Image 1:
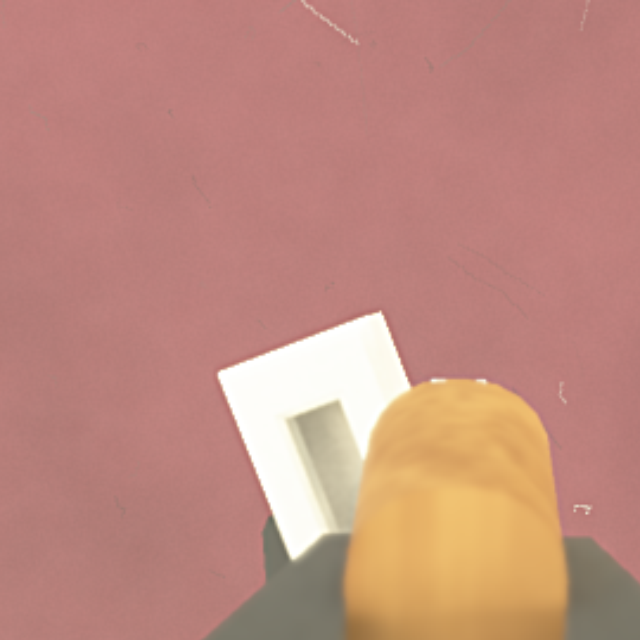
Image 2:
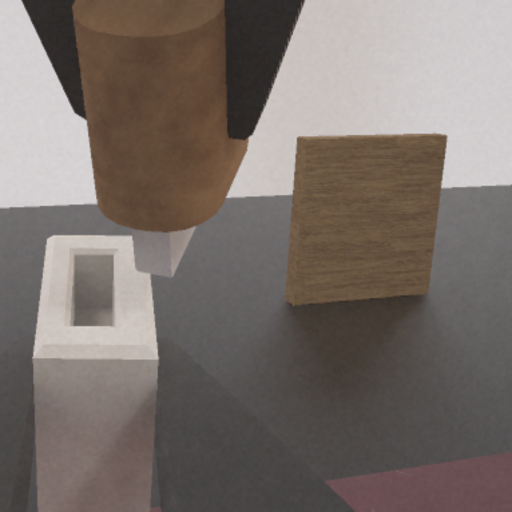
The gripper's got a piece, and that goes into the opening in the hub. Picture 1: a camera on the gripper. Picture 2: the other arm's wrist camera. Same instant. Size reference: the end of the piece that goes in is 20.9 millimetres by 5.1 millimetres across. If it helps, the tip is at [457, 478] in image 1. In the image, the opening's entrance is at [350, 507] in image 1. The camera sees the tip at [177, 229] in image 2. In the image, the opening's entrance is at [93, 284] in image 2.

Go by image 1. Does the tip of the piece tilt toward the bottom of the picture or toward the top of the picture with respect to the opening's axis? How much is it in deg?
Up, 15°
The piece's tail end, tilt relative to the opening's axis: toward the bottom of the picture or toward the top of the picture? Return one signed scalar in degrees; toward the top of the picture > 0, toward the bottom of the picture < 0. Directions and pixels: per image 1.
-15
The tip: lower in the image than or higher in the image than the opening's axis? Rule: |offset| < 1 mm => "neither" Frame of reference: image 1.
Higher
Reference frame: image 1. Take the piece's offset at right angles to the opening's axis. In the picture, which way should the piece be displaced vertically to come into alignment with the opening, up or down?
Down
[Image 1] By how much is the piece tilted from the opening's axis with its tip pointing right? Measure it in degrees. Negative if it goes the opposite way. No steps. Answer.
1
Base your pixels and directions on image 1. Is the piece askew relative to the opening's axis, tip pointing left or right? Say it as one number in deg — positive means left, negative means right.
-1
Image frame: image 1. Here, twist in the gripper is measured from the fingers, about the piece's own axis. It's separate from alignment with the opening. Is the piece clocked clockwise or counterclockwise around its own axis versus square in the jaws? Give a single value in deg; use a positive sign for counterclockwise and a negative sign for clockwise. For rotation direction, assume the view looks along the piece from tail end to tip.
0
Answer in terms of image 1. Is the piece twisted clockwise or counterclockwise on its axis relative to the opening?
Clockwise
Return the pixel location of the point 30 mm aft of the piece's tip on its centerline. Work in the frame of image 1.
[455, 612]
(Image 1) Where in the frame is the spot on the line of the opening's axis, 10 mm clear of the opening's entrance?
[344, 520]
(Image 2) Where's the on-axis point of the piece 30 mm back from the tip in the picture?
[167, 32]
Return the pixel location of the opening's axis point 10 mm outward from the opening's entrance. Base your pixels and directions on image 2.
[94, 222]
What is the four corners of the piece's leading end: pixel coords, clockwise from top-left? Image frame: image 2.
[181, 185], [212, 190], [172, 277], [137, 271]
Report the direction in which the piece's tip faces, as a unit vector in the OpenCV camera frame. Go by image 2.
[0.10, 0.70, 0.70]
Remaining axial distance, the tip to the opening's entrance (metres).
0.0092 m
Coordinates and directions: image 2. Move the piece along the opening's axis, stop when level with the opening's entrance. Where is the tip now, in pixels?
[173, 285]
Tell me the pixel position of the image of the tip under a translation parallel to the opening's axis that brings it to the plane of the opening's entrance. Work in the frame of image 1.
[456, 468]
